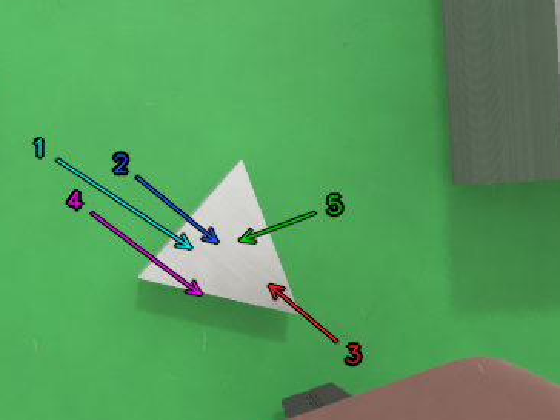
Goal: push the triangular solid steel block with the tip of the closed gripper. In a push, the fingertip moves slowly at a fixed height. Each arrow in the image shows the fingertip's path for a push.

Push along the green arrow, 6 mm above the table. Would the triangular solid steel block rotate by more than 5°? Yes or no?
No
